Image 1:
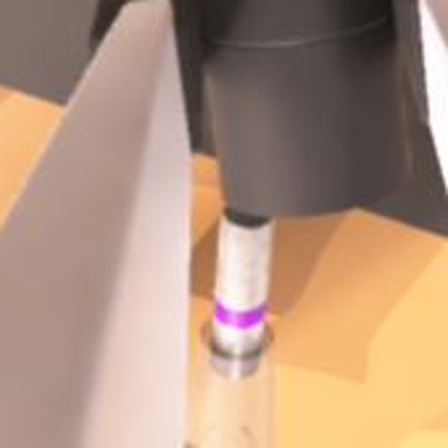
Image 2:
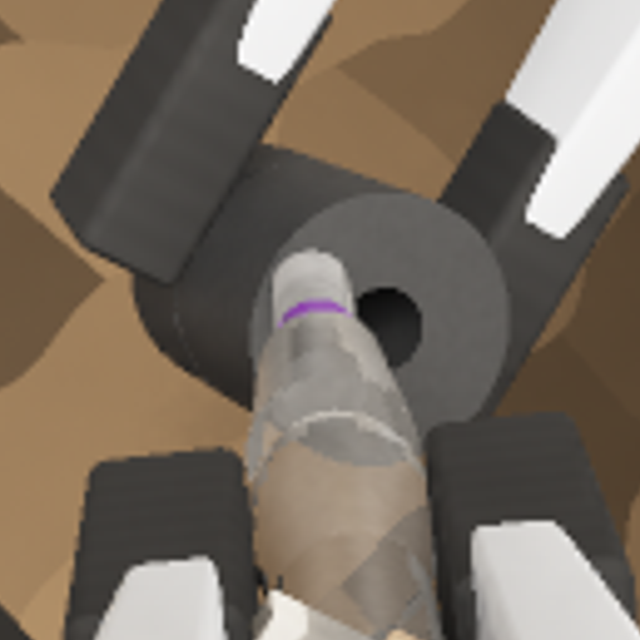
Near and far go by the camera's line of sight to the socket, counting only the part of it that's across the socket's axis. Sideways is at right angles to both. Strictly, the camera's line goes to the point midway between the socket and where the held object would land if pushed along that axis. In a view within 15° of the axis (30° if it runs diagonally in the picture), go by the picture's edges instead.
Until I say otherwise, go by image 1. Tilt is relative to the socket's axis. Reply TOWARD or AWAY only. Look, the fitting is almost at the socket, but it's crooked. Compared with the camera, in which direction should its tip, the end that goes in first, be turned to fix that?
AWAY

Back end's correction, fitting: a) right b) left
a

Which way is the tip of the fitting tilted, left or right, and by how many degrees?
Right, 11 degrees

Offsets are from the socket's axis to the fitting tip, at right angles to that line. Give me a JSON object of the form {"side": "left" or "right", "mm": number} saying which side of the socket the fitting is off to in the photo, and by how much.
{"side": "left", "mm": 6.1}

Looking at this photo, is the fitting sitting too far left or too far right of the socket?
It's sitting too far left.

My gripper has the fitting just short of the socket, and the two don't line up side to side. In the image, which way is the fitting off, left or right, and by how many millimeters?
Left, 6.1 mm
